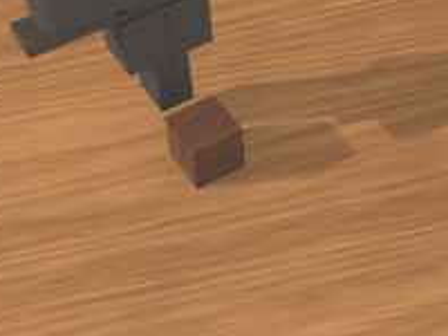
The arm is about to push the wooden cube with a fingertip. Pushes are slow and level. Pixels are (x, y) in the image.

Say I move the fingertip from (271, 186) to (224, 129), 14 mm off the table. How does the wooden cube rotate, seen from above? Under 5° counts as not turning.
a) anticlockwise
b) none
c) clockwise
a
